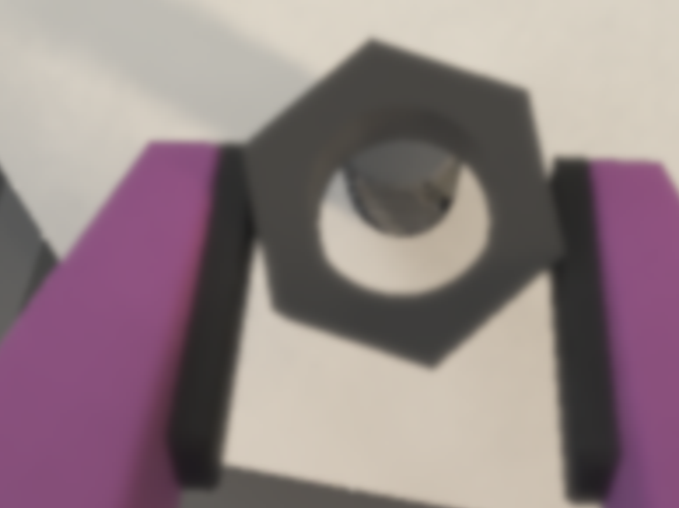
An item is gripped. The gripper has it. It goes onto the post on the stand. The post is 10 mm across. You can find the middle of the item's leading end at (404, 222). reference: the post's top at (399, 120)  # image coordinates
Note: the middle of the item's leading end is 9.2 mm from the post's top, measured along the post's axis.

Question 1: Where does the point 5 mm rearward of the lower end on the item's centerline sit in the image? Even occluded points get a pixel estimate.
(403, 209)
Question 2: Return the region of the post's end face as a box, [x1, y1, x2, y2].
[331, 56, 466, 186]
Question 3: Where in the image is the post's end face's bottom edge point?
(398, 186)
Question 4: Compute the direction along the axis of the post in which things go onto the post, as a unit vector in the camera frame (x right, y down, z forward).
[0.00, 0.19, 0.98]
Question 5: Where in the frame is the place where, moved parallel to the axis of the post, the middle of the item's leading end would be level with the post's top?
(405, 247)
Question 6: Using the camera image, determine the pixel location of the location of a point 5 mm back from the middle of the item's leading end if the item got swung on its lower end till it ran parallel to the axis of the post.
(403, 206)
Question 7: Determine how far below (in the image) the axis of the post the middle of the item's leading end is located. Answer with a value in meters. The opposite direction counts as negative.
0.0091
